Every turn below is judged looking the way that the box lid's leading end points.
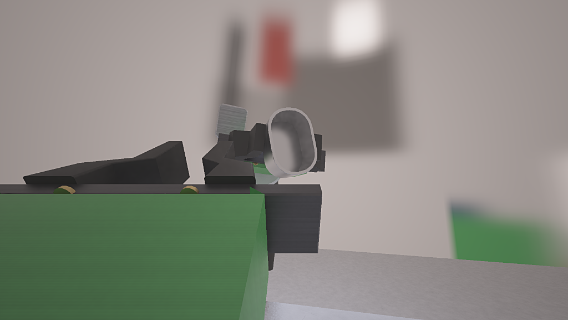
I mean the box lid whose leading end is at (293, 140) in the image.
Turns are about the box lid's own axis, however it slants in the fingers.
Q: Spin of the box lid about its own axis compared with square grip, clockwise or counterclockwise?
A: clockwise
